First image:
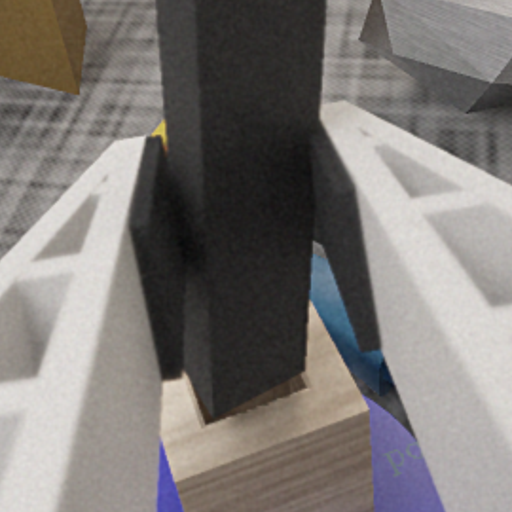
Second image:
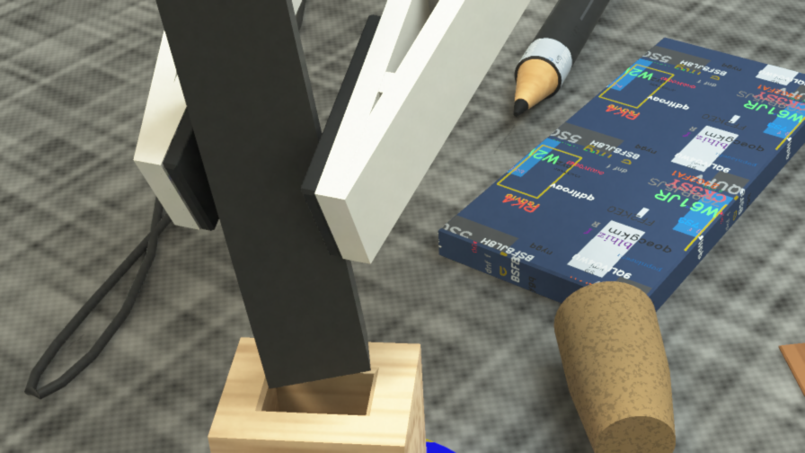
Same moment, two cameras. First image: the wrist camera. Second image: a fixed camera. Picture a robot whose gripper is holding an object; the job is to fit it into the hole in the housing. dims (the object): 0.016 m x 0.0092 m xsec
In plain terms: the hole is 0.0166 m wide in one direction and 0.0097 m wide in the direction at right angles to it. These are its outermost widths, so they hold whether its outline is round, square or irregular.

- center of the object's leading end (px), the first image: [244, 371]
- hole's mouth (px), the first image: [245, 377]
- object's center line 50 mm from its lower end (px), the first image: [241, 112]
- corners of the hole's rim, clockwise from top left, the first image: [185, 369], [282, 334], [307, 385], [204, 423]
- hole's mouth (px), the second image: [318, 388]
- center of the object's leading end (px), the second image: [319, 362]
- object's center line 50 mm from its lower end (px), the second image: [247, 83]
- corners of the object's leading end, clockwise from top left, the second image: [269, 352], [367, 335], [371, 372], [269, 390]
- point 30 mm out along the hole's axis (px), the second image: [299, 234]
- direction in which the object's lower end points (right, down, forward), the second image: [0.16, 0.81, 0.56]
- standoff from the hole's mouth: 4.1 mm
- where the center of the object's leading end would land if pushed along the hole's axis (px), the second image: [321, 381]
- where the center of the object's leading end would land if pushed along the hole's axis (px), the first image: [247, 387]
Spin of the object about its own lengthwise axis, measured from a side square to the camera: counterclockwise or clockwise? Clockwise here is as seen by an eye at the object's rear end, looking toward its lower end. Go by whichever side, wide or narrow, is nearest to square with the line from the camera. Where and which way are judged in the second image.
clockwise
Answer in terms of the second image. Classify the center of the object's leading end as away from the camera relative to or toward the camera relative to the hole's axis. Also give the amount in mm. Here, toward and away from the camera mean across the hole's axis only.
away, 1.6 mm
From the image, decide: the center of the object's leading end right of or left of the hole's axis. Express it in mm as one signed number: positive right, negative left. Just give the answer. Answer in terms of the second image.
0.7
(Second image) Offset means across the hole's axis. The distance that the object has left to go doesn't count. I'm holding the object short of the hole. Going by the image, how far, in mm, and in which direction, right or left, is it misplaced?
0.7 mm, right
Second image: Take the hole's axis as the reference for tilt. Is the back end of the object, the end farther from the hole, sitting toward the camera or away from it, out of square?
Away from it
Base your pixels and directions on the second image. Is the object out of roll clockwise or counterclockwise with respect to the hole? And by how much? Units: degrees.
counterclockwise, 11 degrees
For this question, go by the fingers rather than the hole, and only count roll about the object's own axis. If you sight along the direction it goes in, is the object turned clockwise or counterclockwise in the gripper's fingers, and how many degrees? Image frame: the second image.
Counterclockwise, 25 degrees
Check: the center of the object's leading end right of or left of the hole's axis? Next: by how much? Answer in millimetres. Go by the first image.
0.0 mm
